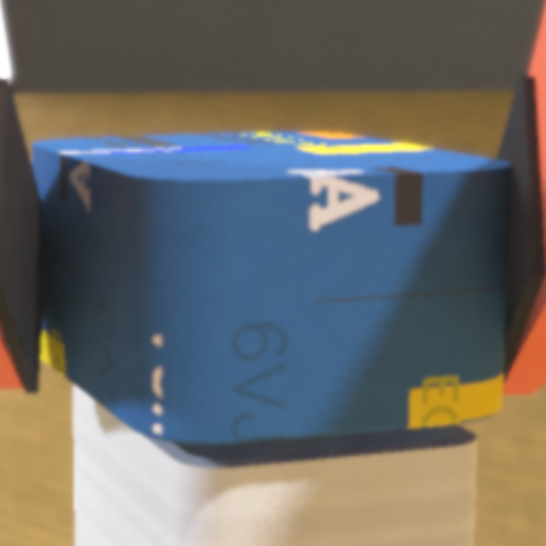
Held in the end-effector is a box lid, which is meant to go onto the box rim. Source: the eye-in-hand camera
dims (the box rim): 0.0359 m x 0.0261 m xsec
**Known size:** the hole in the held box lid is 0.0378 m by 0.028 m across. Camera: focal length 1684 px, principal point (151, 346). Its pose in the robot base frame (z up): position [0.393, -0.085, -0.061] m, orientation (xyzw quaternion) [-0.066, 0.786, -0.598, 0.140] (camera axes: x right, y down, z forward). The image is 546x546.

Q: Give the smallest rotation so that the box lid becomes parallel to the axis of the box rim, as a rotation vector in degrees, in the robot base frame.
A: [0, 0, 0]

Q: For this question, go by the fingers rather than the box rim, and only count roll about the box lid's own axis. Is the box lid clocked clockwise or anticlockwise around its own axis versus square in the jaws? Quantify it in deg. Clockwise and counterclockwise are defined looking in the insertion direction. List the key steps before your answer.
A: Across its leading end, its midline runs from (79, 392) to (413, 365)
Square in the fingers, that would run from (74, 377) to (432, 380)
So it's rolled about 22° anticlockwise
Answer: anticlockwise, 22°

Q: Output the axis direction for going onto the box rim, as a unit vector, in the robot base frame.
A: [0.12, 0.08, -0.99]

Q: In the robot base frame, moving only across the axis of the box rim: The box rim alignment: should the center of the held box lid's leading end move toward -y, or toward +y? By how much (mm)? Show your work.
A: Move to the right ≈ 0.8 mm, along [-0.97, -0.21, -0.13]
Move further from the camera ≈ -0.3 mm, along [0.22, -0.97, -0.05]
y: 0.8 × -0.21 + -0.3 × -0.97 = 0.1 mm
Answer: +y, 0.1 mm

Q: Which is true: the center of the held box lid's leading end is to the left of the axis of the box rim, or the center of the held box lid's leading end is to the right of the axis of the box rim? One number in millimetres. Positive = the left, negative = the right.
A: 0.8

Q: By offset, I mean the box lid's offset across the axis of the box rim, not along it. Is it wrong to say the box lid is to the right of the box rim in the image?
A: Yes

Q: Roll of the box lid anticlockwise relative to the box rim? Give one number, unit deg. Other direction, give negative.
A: 0

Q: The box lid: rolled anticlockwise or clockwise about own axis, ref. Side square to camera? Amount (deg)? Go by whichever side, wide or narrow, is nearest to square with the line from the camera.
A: anticlockwise, 22°

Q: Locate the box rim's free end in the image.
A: (261, 405)

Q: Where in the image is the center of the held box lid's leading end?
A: (252, 378)

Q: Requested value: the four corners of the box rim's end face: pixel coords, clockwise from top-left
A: (63, 373), (314, 354), (495, 442), (189, 472)

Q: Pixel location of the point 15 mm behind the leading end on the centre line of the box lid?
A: (253, 208)

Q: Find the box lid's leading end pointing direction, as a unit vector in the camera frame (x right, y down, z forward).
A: [0.01, 0.98, 0.20]

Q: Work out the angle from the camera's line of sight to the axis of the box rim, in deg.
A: 76°

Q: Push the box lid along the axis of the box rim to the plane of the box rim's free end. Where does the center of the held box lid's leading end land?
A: (252, 404)

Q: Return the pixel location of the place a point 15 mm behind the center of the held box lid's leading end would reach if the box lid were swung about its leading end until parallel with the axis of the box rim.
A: (253, 208)

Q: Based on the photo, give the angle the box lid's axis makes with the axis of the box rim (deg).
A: 0°
